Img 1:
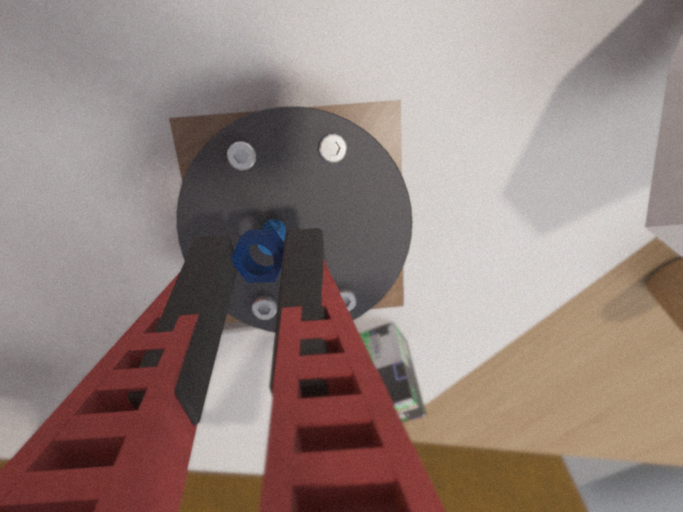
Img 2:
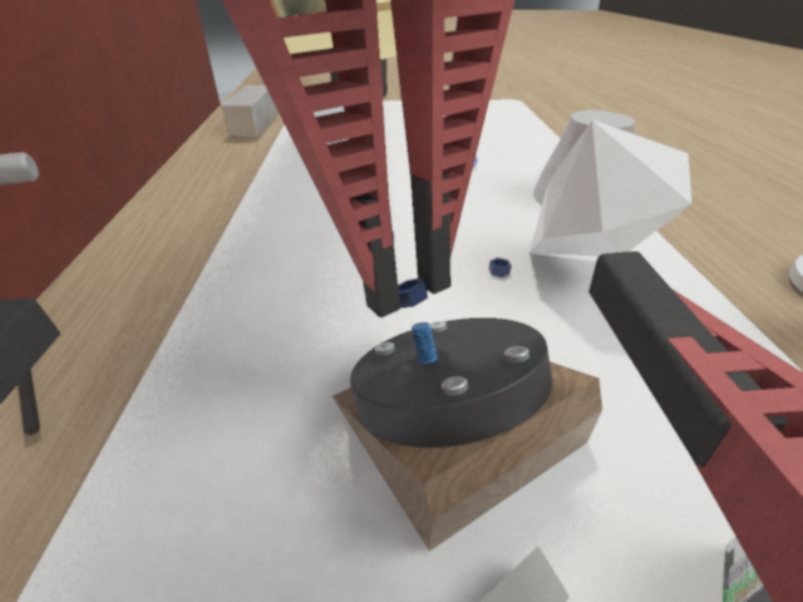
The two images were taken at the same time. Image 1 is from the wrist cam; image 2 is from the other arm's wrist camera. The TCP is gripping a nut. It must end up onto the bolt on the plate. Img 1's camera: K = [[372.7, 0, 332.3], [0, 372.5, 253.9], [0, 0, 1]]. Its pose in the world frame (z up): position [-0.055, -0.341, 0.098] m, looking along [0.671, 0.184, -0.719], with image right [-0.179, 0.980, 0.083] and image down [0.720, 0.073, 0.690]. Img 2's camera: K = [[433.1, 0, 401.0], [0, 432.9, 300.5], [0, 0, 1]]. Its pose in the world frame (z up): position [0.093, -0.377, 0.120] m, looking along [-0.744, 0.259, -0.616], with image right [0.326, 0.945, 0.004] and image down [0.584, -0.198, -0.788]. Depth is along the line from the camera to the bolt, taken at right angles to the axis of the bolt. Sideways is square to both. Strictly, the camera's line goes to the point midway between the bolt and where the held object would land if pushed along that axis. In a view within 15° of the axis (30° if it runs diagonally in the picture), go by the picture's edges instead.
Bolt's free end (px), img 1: [269, 243]
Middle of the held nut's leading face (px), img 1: [264, 251]
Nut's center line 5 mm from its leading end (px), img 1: [257, 260]
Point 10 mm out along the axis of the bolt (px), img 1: [264, 257]
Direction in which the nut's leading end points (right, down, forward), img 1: [0.10, -0.34, 0.93]
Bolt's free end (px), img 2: [420, 324]
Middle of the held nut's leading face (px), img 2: [413, 300]
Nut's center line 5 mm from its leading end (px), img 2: [407, 285]
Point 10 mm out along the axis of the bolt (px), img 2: [413, 293]
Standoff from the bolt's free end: 7.7 mm
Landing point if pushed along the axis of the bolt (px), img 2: [418, 324]
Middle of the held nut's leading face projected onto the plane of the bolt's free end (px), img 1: [268, 240]

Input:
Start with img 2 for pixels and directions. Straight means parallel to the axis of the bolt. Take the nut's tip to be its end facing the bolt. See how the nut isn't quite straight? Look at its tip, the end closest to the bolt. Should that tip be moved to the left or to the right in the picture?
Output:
Left

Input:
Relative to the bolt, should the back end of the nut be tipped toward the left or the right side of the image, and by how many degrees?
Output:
Toward the right side, 8 degrees

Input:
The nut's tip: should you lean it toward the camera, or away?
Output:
toward

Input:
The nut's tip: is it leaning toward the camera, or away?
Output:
away

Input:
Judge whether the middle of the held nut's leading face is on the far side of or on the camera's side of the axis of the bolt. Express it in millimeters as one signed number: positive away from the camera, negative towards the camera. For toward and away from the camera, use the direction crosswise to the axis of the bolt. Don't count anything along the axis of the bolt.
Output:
0.4
